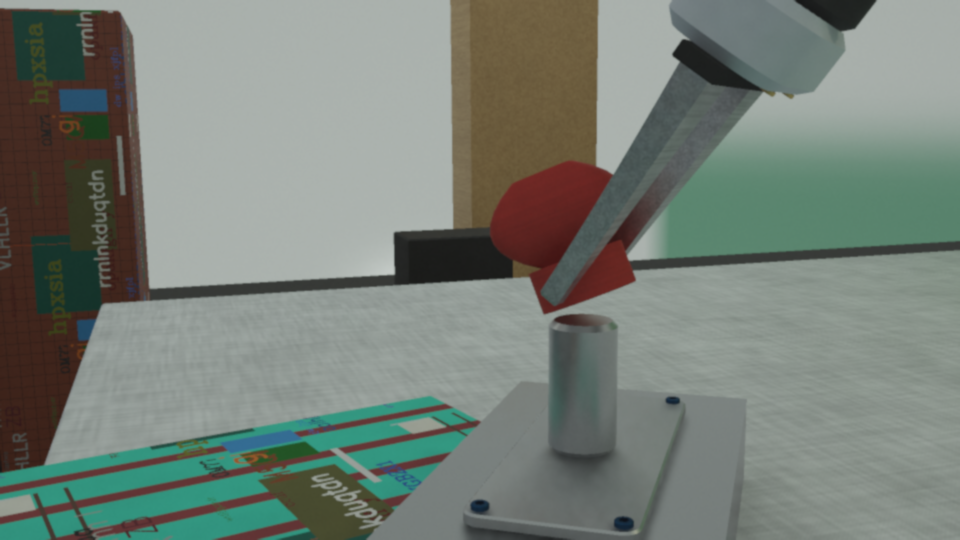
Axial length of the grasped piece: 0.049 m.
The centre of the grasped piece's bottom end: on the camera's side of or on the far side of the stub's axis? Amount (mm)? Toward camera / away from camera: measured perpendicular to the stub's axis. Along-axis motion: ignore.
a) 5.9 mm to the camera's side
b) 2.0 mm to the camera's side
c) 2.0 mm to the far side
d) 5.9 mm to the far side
d
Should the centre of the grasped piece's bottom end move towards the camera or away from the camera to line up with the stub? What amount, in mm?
towards, 5.9 mm
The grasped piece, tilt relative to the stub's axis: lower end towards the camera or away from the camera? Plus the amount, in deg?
towards, 9°
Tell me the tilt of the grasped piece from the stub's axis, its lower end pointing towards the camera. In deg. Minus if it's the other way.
9
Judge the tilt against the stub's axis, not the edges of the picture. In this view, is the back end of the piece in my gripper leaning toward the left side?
Yes
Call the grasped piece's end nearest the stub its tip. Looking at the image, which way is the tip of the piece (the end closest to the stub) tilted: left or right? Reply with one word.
right
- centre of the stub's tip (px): (583, 319)
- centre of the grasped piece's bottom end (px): (589, 297)
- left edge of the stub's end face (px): (554, 319)
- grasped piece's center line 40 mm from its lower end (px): (551, 195)
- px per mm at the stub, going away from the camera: 0.6
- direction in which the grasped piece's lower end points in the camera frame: [0.35, 0.94, -0.04]
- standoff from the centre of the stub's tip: 7.0 mm
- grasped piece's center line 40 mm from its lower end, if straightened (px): (590, 188)
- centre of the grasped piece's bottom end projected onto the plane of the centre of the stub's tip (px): (589, 316)
